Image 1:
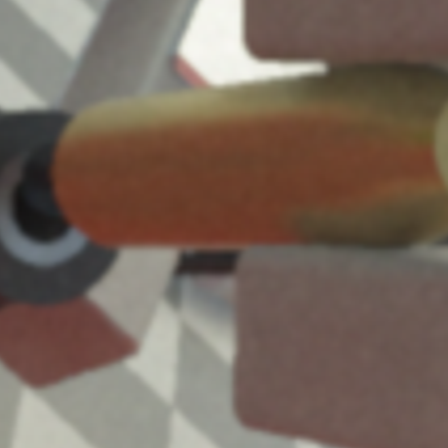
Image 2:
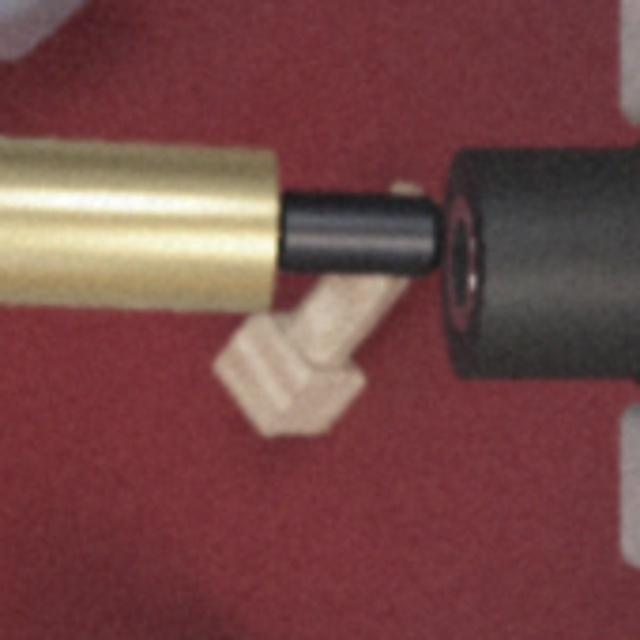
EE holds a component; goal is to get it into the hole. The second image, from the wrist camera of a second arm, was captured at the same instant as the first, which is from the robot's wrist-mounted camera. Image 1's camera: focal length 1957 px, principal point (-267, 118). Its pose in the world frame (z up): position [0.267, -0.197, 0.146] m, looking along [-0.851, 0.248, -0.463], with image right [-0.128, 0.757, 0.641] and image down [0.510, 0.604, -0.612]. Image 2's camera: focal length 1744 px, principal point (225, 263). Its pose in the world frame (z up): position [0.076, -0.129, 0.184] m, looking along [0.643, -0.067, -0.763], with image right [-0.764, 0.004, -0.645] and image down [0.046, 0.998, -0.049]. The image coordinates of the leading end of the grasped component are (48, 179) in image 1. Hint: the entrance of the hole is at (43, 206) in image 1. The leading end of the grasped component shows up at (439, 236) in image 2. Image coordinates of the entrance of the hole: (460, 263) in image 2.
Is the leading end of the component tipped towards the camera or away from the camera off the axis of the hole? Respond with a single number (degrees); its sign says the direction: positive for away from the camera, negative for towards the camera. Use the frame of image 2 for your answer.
-1

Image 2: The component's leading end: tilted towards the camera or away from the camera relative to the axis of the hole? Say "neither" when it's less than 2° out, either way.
neither

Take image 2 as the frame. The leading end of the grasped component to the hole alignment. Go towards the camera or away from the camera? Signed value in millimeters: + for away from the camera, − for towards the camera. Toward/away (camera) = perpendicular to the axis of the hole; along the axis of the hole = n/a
+1.2

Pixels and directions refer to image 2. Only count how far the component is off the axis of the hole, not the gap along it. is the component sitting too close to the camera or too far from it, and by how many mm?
too close to the camera, 1.2 mm

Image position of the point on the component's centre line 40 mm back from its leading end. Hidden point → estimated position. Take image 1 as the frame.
(374, 155)

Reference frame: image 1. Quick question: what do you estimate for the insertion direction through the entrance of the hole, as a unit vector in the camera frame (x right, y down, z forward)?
[-0.35, 0.05, 0.94]

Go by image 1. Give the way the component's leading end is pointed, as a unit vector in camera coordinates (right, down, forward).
[-0.31, 0.06, 0.95]

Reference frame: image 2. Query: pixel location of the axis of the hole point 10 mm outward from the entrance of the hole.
(309, 263)

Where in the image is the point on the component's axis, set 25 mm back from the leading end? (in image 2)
(52, 222)

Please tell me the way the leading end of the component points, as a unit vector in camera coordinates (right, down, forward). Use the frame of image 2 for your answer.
[1.00, 0.04, 0.04]

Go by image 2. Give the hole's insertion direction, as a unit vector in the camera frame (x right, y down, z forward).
[1.00, 0.00, 0.06]

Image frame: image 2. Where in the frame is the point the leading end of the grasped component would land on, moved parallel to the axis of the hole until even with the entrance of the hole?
(464, 236)

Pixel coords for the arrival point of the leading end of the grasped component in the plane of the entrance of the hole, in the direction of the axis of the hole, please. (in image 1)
(37, 179)
